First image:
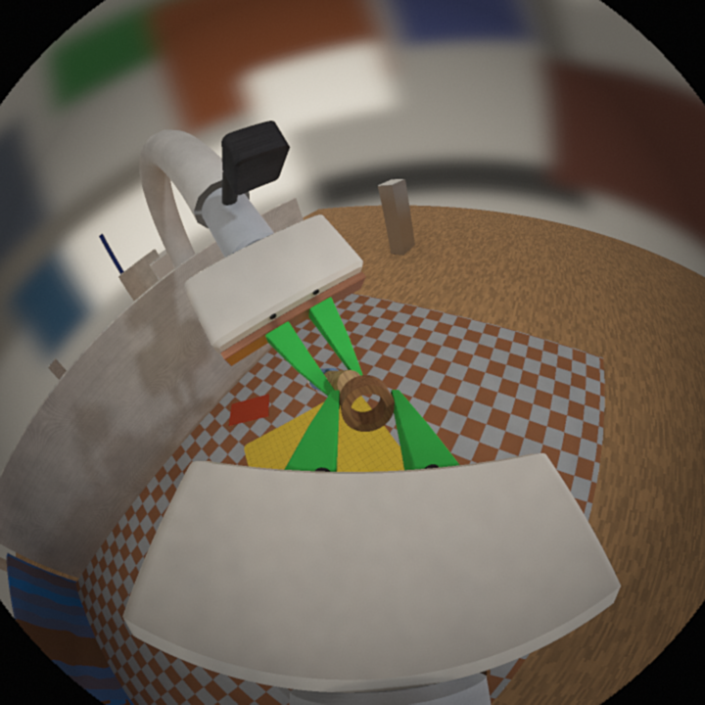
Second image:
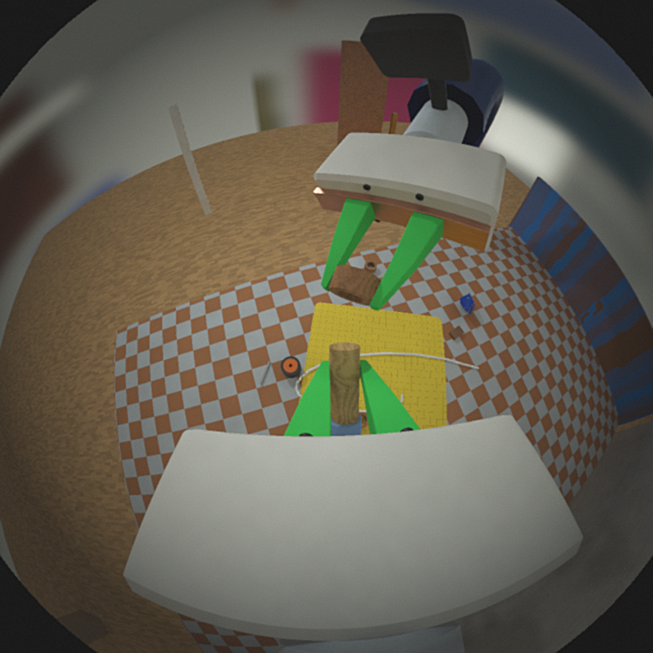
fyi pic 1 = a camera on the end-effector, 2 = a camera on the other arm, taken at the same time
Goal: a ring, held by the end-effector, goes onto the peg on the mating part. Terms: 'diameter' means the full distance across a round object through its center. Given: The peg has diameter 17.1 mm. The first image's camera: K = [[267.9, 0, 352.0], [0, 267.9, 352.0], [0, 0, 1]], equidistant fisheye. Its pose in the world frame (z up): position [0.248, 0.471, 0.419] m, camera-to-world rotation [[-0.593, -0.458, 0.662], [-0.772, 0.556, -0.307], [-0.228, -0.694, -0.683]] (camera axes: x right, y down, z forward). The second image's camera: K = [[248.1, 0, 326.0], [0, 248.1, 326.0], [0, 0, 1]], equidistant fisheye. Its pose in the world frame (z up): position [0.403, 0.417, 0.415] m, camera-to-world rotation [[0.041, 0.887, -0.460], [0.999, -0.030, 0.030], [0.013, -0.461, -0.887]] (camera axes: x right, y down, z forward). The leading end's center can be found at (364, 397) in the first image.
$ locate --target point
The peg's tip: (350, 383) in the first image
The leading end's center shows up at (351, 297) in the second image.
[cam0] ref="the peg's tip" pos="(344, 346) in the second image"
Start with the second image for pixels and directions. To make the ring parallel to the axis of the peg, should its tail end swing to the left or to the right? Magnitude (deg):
Left, 20°
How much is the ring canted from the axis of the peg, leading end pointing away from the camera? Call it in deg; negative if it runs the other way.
-15
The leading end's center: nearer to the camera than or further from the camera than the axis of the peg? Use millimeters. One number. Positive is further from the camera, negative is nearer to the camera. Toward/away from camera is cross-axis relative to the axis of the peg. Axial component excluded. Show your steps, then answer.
The second image: leading end at (351, 297), peg at (344, 346)
The first image: leading end at (364, 397), peg at (350, 383)
Let g be the gap along the axis, d the offset away from the second image's camera, and s the offset to the right in the second image
s ≈ 3.9 mm
In the second image it looks 26.6 mm out along the axis: 0.96 g + 0.26 d = 26.6
In the first image it looks 6.5 mm across the axis (down is positive): 0.8 d + 0.59 s = 6.5
Solving: g = 26.3 mm, d = 5.2 mm
=> +5.2
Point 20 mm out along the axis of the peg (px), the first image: (361, 385)
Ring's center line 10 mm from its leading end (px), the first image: (367, 406)
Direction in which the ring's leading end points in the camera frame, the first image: [-0.13, -0.31, 0.94]
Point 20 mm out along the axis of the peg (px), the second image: (344, 309)
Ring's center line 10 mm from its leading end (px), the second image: (357, 280)
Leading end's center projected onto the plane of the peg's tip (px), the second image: (351, 343)
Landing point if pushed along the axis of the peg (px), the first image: (348, 393)
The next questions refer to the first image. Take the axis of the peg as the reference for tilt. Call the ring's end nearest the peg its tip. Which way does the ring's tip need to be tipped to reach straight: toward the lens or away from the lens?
Toward the lens, by 6°.
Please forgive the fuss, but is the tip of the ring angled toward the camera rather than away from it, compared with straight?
No
